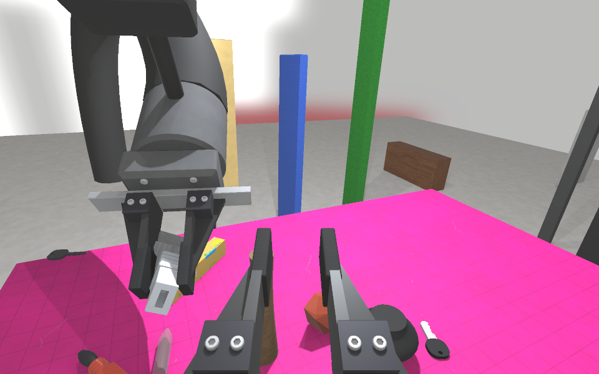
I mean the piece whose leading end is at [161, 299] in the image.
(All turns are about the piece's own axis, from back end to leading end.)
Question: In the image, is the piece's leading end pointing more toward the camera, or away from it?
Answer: toward
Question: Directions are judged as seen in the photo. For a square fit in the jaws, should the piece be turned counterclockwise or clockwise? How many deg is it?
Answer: counterclockwise, 25 degrees
